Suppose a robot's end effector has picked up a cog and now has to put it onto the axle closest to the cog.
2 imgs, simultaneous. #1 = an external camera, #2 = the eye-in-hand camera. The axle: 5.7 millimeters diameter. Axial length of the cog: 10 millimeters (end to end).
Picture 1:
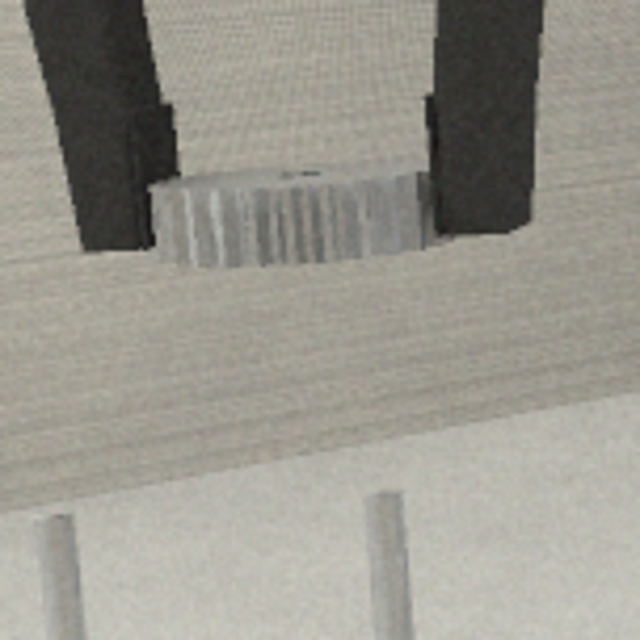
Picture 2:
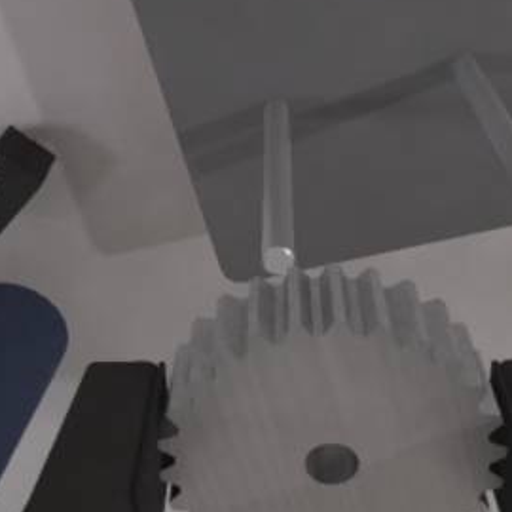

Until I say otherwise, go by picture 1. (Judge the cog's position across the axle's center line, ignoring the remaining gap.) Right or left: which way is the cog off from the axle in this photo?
It's off to the left.
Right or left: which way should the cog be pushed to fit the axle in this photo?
It should be pushed to the right.
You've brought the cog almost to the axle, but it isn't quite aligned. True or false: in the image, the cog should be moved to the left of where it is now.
False
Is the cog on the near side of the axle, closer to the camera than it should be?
Yes
